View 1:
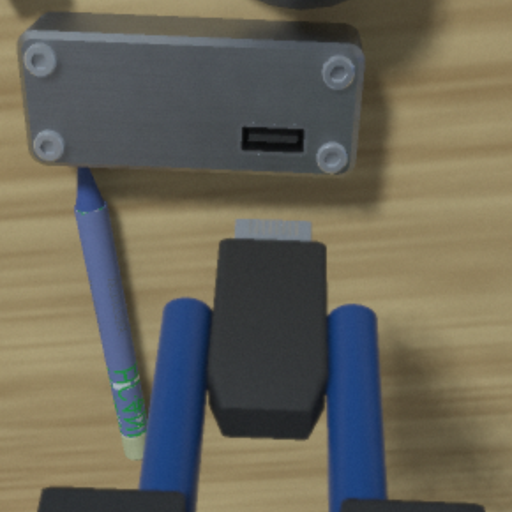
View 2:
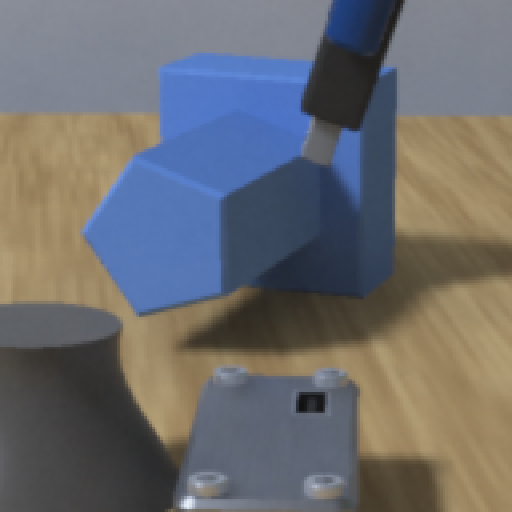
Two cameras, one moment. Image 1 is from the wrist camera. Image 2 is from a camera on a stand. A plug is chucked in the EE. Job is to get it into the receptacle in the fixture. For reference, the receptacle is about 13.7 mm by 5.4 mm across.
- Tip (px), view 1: (273, 229)
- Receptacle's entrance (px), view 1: (272, 139)
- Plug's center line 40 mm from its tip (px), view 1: (266, 416)
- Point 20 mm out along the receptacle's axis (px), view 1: (269, 174)
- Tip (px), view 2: (315, 156)
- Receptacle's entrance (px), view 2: (311, 402)
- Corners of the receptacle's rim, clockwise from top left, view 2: (297, 391), (326, 392), (325, 414), (295, 413)
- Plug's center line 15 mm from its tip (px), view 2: (343, 74)
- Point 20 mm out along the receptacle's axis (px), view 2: (311, 295)
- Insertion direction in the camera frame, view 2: [-0.04, 0.92, 0.39]
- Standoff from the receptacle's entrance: 44.5 mm
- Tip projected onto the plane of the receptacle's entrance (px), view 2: (314, 400)
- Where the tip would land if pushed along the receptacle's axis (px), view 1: (278, 142)
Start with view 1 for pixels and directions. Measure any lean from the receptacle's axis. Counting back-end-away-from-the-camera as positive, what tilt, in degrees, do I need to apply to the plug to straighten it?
-18.6 degrees
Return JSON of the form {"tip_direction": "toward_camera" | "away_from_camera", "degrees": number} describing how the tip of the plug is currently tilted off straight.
{"tip_direction": "toward_camera", "degrees": 18.6}
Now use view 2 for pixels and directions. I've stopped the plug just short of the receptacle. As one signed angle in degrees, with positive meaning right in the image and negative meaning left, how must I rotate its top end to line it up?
-18.6°
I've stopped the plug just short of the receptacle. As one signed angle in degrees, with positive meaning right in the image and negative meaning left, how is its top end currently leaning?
18.6°
